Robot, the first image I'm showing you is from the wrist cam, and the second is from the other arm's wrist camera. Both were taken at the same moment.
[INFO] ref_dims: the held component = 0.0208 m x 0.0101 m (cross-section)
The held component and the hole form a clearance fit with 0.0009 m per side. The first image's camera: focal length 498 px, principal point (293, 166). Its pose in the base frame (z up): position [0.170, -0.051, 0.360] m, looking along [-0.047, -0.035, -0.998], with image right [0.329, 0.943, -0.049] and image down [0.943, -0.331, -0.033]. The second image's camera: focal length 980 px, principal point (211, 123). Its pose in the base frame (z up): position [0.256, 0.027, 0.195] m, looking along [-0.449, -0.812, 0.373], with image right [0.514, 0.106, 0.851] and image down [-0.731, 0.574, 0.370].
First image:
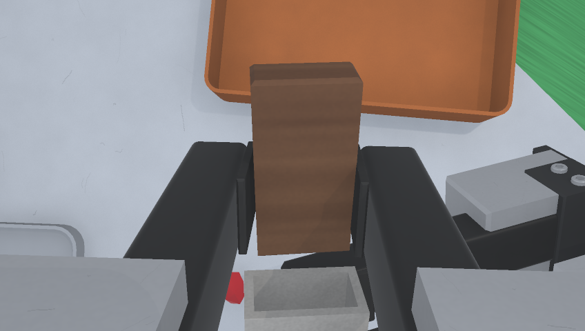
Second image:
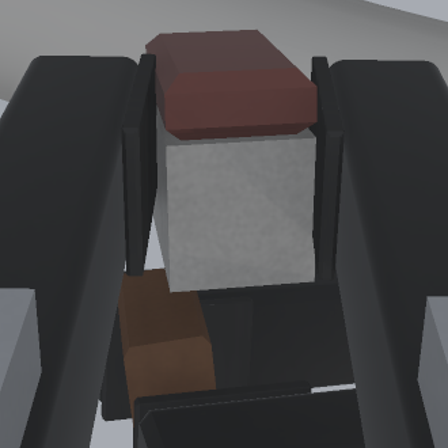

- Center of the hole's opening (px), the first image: (303, 290)
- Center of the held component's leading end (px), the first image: (301, 241)
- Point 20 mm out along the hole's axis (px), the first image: (306, 215)
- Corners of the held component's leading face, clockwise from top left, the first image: (260, 232), (338, 227), (345, 251), (261, 255)
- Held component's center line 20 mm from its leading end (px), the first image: (302, 168)
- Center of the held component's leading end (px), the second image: (158, 302)
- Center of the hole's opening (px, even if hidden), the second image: (224, 240)
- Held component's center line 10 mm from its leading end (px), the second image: (167, 373)
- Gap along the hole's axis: 7.6 mm
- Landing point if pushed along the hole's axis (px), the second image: (157, 245)
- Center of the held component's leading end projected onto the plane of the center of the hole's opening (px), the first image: (300, 267)
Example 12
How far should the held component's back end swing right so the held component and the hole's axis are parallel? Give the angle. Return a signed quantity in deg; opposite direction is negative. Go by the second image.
-5
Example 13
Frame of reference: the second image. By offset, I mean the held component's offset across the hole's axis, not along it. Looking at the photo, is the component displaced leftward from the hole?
Yes
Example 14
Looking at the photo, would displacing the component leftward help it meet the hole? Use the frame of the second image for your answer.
No
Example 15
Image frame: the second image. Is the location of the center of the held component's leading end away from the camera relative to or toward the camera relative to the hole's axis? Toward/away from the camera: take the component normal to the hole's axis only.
Toward
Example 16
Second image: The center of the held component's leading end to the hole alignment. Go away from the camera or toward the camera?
Away
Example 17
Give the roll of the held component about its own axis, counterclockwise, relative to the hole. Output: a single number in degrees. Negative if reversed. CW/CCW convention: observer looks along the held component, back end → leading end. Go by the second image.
0
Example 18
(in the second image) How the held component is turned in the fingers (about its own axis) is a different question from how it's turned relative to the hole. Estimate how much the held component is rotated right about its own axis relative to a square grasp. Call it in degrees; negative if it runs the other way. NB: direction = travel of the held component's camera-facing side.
-7
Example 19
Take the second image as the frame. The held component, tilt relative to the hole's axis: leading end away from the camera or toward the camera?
Toward
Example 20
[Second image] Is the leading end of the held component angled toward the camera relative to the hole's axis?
Yes
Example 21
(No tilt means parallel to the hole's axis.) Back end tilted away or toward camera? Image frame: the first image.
toward
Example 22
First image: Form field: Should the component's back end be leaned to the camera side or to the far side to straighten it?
The back end should be leaned 5° to the far side.
